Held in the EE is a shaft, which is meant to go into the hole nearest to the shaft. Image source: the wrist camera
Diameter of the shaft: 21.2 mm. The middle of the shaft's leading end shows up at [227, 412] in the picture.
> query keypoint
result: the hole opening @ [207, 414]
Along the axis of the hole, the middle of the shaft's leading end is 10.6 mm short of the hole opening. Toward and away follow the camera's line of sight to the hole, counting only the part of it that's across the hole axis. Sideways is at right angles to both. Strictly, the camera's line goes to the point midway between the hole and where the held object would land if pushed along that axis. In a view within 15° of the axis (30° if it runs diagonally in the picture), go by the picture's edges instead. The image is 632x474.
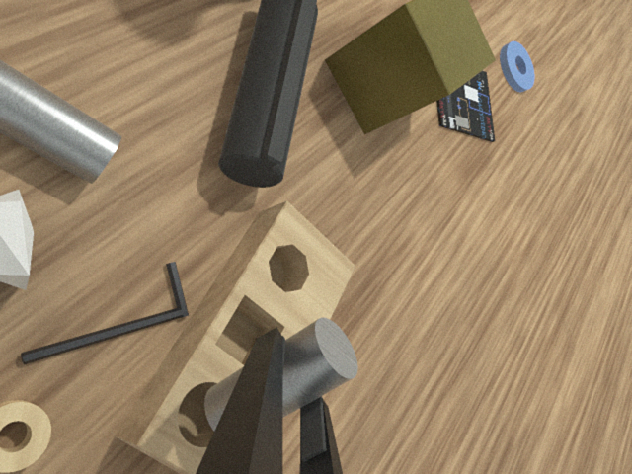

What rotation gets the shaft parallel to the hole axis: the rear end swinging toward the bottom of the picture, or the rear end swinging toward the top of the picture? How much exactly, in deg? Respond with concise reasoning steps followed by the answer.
Tip at [227, 412]
30 mm back along its center line: [291, 374]
If it were straight, that would be at [275, 422]
The difference has a component of 51.0 px toward the top of the picture
At about 3.31 px/mm, that's 51.0 / 3.31 = 15.4 mm
Its rear end leans asin(15.4 / 30) = 31° that way, so its tip points toward the bottom of the picture
Final answer: 31 degrees down
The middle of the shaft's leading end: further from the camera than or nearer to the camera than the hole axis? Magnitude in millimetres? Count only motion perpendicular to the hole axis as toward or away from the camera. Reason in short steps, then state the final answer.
Tip at [227, 412], hole at [207, 414]
Gap along the axis ≈ 10.6 mm
Pushed straight in, it lands at [213, 410]
Its miss has a component of 5.4 px further from the camera
Scale that way ≈ 2.46 px/mm
Offset = 5.4 / 2.46 = 2.2 mm
Final answer: 2.2 mm further
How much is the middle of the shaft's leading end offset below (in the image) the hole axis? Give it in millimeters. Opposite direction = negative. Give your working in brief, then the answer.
Tip at [227, 412], hole at [207, 414]
Gap along the axis ≈ 10.6 mm
Pushed straight in, it lands at [213, 410]
Its miss has a component of 5.2 px toward the top of the picture
Scale that way ≈ 2.94 px/mm
Offset = 5.2 / 2.94 = 1.8 mm
Final answer: -1.8
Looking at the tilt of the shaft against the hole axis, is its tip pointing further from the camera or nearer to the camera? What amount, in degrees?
13 degrees nearer
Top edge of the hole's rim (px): [215, 382]
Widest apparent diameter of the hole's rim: 67 px
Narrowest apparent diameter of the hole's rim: 55 px
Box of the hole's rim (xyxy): [177, 382, 234, 447]
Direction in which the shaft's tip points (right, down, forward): [-0.76, 0.54, 0.36]
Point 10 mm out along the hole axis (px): [220, 417]
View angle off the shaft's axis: 51 degrees
